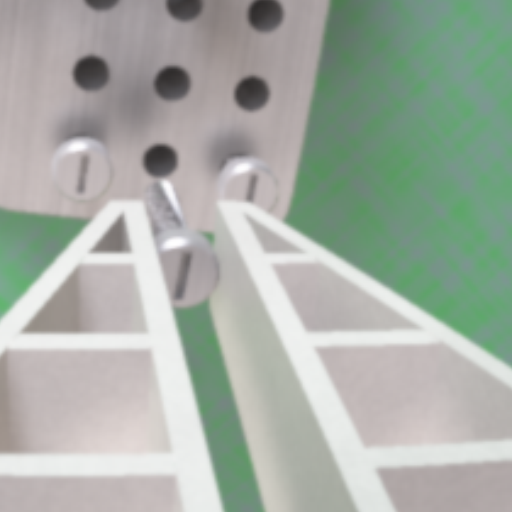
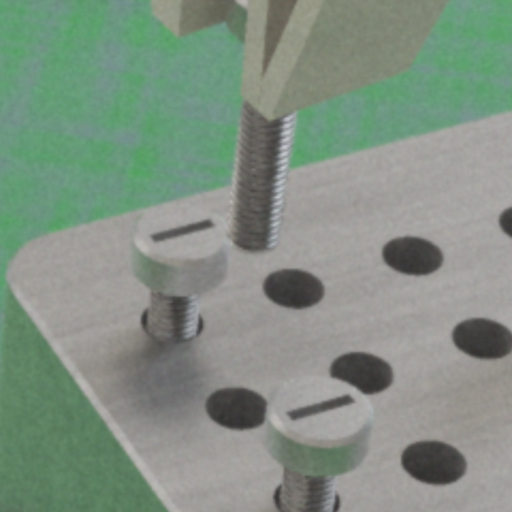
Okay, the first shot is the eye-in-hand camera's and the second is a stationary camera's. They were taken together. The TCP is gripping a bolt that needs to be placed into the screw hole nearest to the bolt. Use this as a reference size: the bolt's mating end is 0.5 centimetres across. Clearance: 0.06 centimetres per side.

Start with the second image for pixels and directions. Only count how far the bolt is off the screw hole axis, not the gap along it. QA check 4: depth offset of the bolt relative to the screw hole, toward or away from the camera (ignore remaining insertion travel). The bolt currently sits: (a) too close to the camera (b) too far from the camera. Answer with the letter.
b
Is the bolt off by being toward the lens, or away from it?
Away from the lens, 2.1 mm.
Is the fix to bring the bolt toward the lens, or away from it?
Toward the lens, 2.1 mm.
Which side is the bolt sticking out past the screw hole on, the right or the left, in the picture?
left
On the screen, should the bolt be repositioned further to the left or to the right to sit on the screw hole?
It should be repositioned further to the right.
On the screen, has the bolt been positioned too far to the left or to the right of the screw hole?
It has been positioned too far to the left.
